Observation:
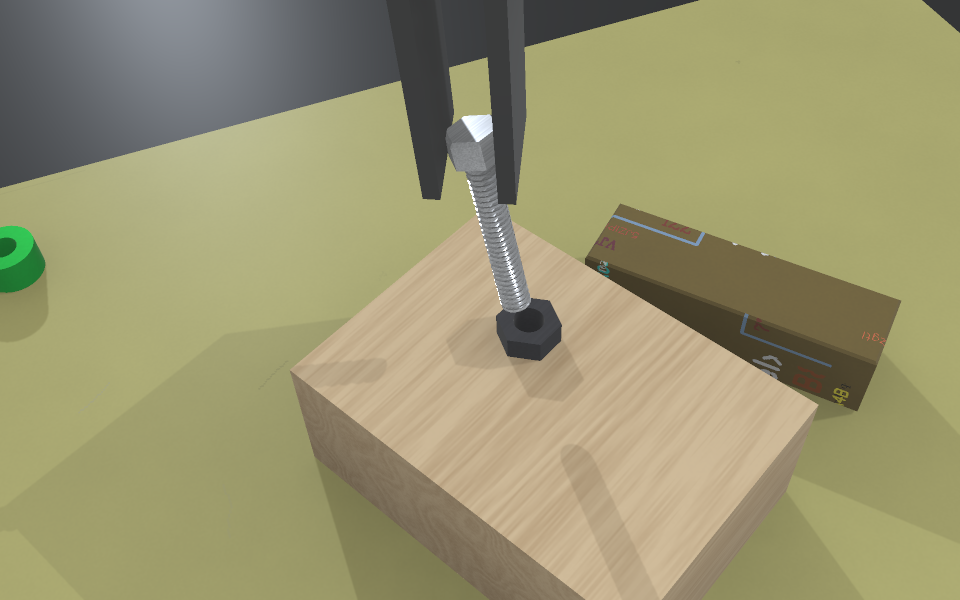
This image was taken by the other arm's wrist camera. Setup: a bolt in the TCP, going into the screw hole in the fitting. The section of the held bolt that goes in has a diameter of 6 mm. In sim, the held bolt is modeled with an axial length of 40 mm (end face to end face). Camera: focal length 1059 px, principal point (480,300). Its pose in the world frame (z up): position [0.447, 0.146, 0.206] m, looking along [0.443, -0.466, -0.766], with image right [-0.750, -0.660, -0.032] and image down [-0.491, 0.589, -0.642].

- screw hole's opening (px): (528,320)
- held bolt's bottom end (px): (516,303)
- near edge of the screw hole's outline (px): (528,332)
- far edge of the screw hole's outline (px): (528,308)
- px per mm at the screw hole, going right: 5.0
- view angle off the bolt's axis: 49.4°
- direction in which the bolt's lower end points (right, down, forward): [0.21, 0.74, 0.64]
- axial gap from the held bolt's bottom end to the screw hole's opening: 8.7 mm
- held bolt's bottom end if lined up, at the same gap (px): (528,292)
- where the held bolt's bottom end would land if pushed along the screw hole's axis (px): (516,330)
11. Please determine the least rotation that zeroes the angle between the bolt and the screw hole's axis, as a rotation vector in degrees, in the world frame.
[0, -14, 0]
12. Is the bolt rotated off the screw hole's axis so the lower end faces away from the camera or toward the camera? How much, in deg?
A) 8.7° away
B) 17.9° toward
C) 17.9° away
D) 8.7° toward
D
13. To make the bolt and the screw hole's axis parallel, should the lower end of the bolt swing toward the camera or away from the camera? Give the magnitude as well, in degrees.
8.7° away
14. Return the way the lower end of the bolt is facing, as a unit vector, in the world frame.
[-0.24, 0.00, -0.97]
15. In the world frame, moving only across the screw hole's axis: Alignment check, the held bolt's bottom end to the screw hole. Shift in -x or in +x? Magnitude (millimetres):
0.1 mm -x
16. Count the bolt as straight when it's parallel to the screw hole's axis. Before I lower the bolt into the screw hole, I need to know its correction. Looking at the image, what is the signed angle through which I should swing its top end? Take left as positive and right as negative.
-10.6°
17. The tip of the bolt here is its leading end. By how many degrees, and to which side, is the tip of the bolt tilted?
10.6° to the right
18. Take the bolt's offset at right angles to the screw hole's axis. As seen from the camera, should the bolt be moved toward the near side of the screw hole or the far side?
far
